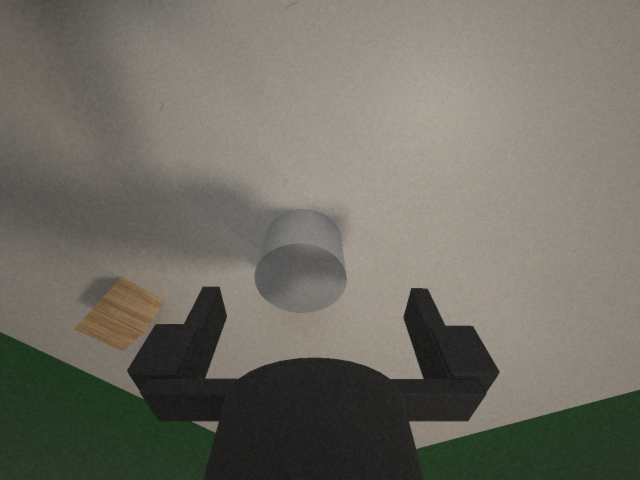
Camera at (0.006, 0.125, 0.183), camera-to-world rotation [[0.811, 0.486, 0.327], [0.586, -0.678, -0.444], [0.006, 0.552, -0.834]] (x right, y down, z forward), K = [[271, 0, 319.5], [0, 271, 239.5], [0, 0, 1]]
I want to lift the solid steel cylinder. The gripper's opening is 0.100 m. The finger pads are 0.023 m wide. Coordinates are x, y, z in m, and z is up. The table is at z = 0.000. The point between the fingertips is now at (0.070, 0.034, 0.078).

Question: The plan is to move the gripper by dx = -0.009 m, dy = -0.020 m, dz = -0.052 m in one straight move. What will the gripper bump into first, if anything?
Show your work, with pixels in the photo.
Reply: Path of the gripper's tip: (315, 302) to (290, 260)
Height above the table: 0.078 m to 0.026 m
Nothing is in the way.
Answer: Nothing

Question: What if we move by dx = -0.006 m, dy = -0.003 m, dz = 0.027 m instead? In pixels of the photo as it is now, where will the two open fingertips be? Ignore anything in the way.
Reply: (192, 344) and (408, 345)

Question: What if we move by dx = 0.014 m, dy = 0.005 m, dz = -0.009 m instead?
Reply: (253, 295) and (426, 296)

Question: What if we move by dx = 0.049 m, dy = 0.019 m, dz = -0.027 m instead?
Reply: (317, 286) and (469, 287)

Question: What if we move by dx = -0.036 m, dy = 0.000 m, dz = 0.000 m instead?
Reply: (157, 272) and (356, 274)

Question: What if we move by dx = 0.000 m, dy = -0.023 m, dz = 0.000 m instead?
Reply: (206, 325) and (377, 326)

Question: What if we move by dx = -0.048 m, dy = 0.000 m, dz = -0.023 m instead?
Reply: (154, 235) and (334, 237)

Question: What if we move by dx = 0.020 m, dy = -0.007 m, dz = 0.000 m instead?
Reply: (250, 323) and (421, 324)

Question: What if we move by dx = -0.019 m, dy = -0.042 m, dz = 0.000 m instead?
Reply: (162, 330) and (332, 331)
